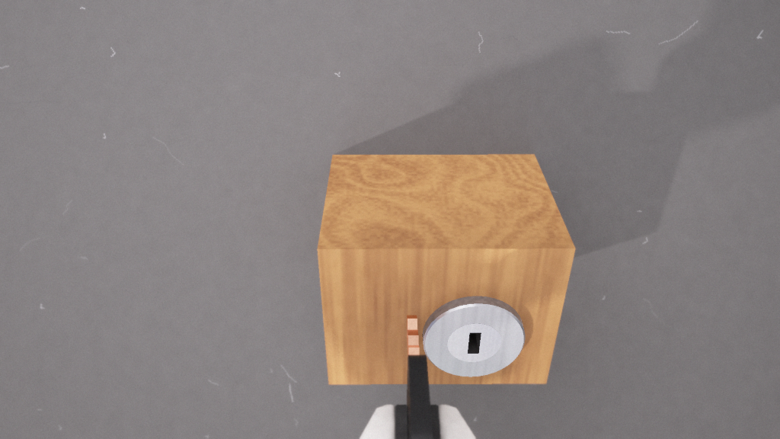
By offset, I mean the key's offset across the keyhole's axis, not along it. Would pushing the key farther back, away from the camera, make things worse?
No
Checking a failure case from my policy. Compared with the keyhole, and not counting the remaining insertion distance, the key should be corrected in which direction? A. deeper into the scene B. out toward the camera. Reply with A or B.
A
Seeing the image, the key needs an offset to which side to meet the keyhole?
The right
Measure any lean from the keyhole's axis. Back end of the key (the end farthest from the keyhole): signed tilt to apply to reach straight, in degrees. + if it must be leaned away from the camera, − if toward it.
4°
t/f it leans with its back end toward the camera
true
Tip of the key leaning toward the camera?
No
